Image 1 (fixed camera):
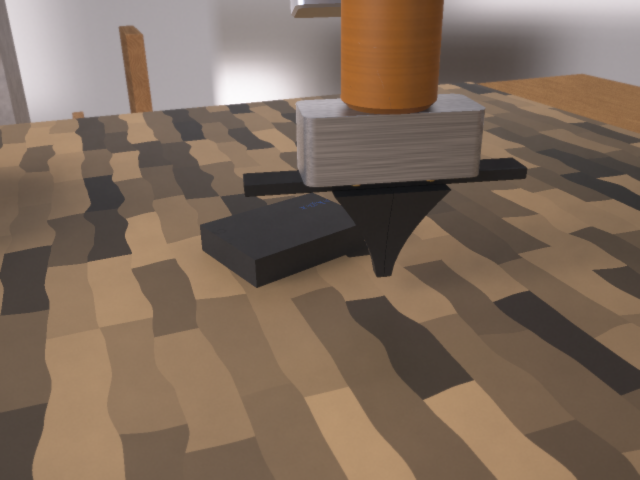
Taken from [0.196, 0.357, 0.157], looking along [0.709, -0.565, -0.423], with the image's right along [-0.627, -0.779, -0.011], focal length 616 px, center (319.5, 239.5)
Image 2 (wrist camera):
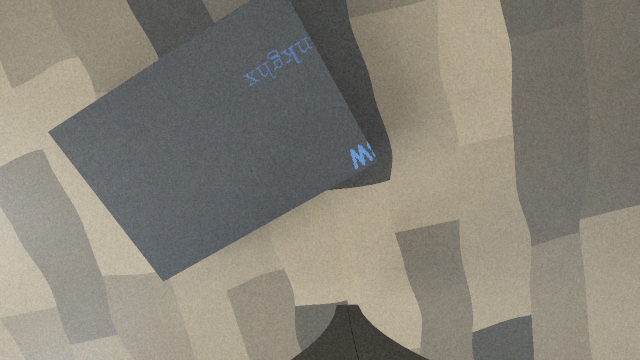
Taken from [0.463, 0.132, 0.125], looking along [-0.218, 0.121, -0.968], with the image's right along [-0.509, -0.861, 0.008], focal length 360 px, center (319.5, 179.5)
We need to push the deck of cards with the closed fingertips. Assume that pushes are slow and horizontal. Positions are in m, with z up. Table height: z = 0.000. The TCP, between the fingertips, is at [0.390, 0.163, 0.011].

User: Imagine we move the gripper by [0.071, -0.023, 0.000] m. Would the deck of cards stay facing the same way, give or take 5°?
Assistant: No.
